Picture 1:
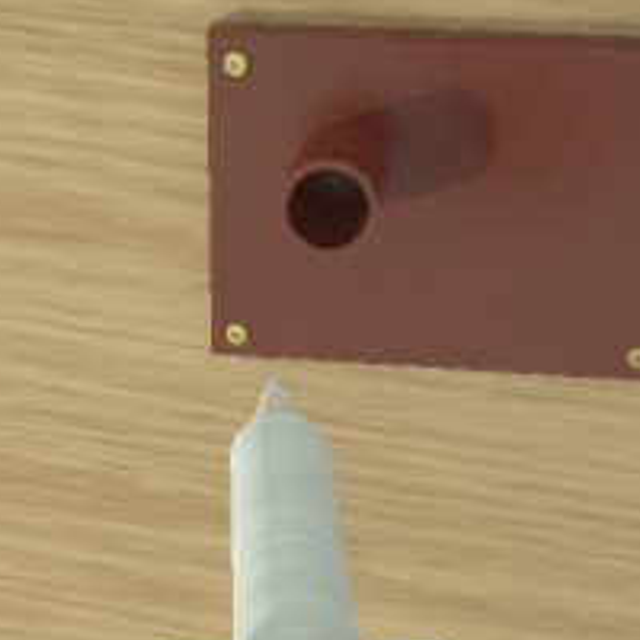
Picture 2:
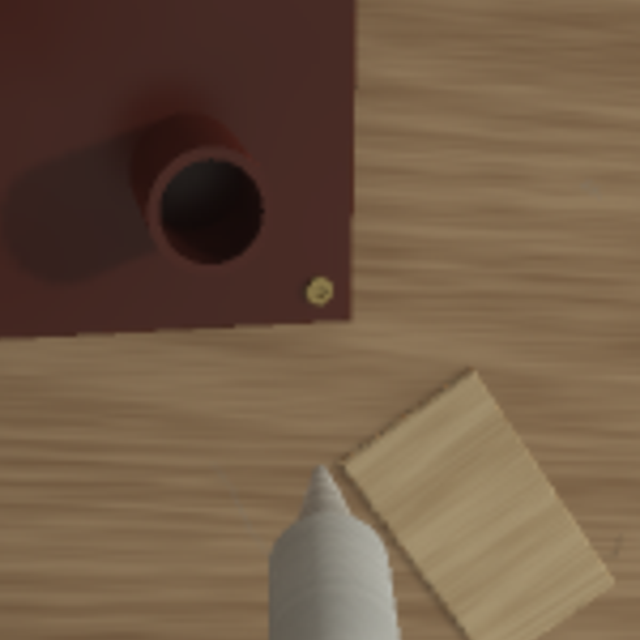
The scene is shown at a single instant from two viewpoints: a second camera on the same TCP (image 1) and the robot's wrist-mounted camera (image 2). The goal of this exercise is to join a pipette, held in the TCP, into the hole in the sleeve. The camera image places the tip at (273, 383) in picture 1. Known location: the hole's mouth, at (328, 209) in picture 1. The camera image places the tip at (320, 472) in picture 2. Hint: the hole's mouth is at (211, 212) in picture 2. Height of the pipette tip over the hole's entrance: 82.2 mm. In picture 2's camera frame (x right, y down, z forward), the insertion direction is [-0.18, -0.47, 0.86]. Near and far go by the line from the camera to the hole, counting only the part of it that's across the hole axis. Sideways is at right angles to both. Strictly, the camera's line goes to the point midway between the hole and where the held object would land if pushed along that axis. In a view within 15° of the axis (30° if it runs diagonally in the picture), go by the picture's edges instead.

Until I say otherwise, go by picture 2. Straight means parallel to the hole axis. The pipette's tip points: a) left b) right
b

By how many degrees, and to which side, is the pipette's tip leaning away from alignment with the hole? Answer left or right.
9 degrees, right

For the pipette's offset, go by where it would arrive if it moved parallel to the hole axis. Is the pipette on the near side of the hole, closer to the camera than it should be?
No

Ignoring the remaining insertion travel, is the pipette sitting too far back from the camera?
Yes.

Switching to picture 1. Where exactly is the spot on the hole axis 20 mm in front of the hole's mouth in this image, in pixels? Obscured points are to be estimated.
(315, 250)

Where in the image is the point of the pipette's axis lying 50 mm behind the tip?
(290, 595)

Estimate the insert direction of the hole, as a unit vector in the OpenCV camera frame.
[0.14, -0.54, 0.83]

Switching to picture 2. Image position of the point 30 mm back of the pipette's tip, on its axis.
(332, 619)

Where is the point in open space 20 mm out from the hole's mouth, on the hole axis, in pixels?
(234, 250)

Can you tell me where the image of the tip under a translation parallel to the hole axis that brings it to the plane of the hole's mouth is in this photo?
(204, 253)

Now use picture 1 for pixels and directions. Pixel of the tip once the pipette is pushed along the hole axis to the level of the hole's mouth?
(335, 178)
